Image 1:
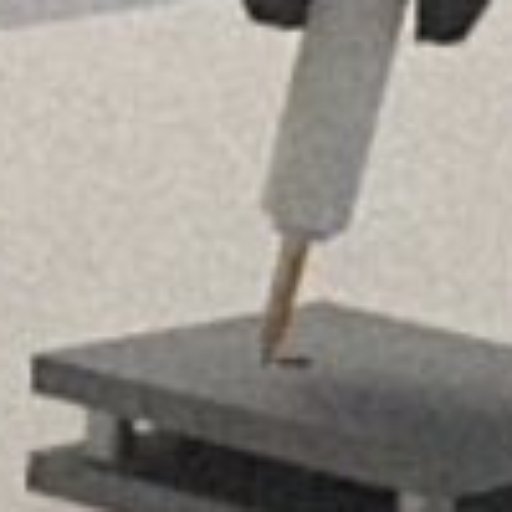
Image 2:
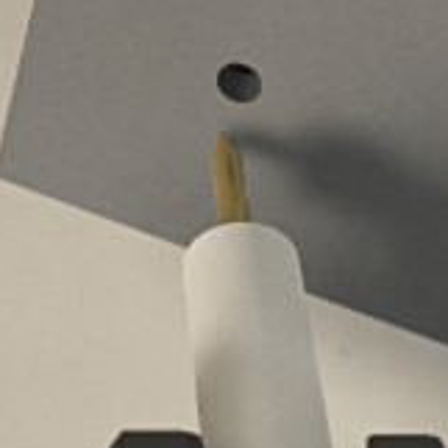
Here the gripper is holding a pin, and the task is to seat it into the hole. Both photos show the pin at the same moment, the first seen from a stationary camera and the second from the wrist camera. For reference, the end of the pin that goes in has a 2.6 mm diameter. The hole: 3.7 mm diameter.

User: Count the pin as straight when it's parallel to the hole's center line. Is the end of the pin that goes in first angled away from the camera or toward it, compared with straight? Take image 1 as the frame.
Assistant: away
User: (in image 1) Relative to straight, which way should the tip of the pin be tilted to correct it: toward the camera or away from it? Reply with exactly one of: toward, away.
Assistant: toward
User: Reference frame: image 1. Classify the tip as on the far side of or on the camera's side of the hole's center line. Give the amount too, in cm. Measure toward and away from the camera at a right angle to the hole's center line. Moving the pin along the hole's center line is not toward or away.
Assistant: 0.42 cm to the camera's side
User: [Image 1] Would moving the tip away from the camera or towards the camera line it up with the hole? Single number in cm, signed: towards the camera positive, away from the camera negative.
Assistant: -0.42
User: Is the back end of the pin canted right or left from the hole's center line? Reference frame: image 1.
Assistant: Right
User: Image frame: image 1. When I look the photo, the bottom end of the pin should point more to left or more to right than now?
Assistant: right
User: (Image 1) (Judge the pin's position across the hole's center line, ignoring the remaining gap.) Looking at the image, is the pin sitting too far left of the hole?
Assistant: Yes
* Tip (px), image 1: [263, 367]
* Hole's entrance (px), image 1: [294, 361]
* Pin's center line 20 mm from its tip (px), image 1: [314, 172]
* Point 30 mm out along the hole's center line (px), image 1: [310, 55]
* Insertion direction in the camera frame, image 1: [-0.04, 1.00, 0.07]
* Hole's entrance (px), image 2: [239, 83]
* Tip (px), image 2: [222, 132]
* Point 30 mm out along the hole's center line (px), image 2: [188, 359]
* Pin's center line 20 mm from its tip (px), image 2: [247, 306]
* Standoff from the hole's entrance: 0.02 cm
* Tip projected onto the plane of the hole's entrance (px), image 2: [222, 131]
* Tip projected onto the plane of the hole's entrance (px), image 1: [263, 369]
